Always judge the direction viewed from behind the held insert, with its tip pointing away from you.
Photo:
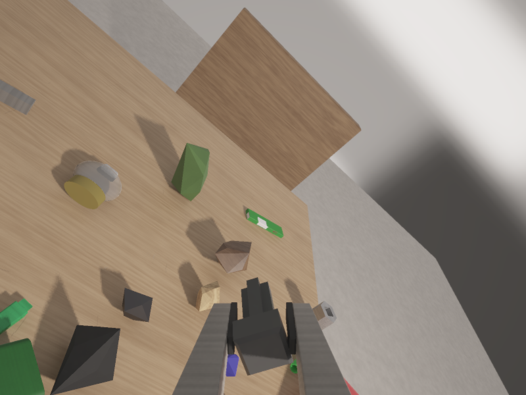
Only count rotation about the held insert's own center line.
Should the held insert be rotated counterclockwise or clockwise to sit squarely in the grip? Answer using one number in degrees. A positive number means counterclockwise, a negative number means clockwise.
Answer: -16
